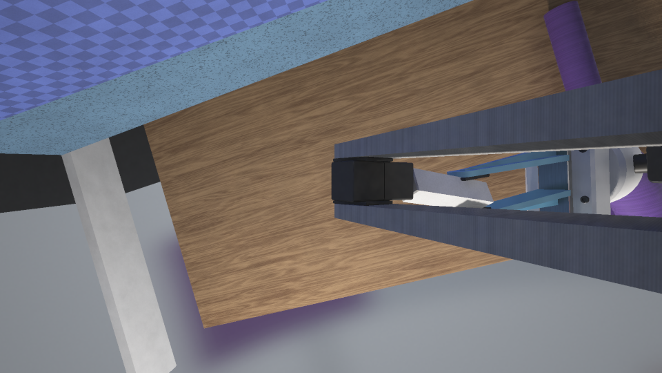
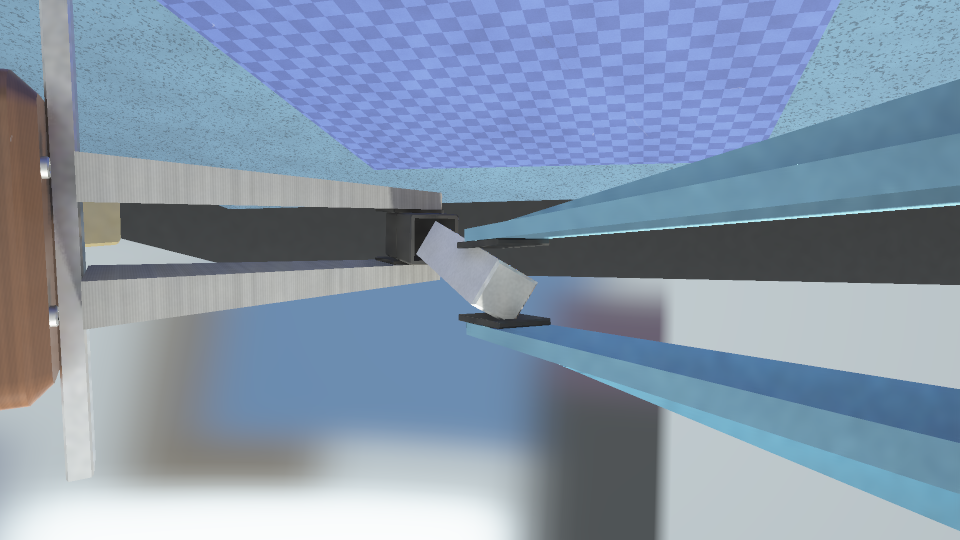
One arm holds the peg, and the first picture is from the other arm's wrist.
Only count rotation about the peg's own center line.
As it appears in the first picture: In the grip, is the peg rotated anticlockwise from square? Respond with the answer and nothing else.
yes
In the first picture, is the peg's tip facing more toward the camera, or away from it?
toward
